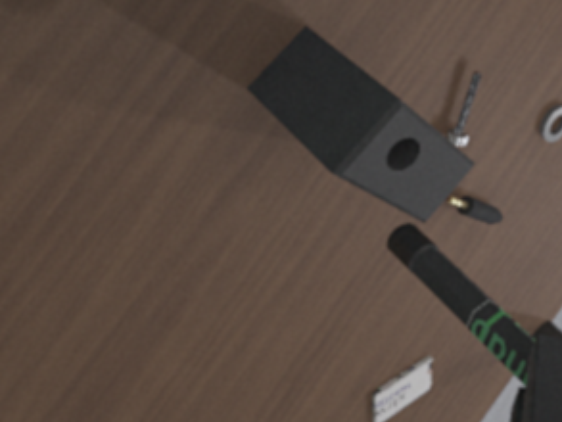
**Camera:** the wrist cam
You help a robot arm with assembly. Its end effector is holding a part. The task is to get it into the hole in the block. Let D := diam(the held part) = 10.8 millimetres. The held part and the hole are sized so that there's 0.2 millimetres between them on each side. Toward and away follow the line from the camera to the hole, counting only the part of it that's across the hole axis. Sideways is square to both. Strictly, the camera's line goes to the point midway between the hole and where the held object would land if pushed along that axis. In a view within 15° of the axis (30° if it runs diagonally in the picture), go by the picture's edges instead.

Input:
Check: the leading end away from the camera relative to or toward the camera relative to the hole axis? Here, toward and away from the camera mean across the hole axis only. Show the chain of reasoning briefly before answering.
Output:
Leading end at (400, 235), hole at (403, 154)
Gap along the axis ≈ 3.4 mm
Pushed straight in, it lands at (393, 229)
Its miss has a component of 47.1 px away from the camera
Scale that way ≈ 2.16 px/mm
Offset = 47.1 / 2.16 = 21.8 mm
Answer: Away
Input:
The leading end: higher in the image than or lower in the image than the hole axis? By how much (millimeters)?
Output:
Lower, 18.1 mm
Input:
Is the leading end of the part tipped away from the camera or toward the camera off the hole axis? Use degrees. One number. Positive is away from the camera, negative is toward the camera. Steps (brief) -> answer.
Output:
Leading end at (400, 235)
50 mm back along its center line: (506, 338)
If it were straight, that would be at (505, 339)
The difference has a component of 0.4 px toward the camera
At about 1.4 px/mm, that's 0.4 / 1.4 = 0.3 mm
Its back end leans asin(0.3 / 50) = 0° that way
Answer: 0
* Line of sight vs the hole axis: 48 deg
